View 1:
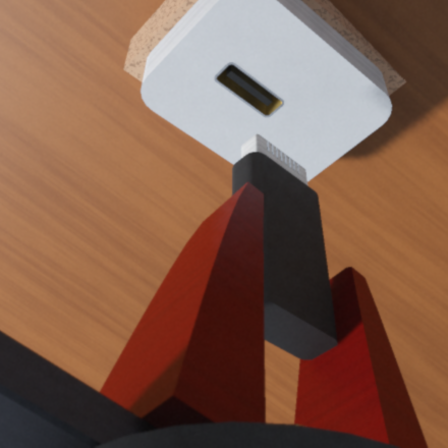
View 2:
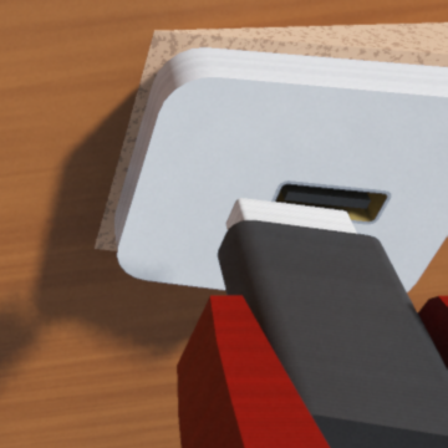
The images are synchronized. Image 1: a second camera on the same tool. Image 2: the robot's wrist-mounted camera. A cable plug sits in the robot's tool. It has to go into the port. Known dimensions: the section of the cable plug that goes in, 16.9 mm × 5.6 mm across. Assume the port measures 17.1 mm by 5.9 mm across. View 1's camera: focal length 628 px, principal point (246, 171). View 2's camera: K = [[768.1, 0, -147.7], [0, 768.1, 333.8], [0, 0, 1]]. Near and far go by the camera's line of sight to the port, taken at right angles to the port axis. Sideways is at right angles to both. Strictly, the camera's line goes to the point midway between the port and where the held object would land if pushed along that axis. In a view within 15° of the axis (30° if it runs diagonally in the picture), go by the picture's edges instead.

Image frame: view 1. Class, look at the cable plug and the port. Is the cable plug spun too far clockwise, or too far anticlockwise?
clockwise
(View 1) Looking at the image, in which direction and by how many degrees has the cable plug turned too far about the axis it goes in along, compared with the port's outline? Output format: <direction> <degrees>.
clockwise 2
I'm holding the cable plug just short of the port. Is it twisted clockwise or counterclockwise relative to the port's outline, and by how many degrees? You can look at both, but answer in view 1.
Clockwise, 2 degrees.
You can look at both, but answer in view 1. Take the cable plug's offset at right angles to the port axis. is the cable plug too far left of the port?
no
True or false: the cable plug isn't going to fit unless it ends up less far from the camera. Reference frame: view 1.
True
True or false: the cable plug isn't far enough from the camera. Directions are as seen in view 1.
False
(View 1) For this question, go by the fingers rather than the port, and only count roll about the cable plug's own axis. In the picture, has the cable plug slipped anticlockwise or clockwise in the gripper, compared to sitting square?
clockwise
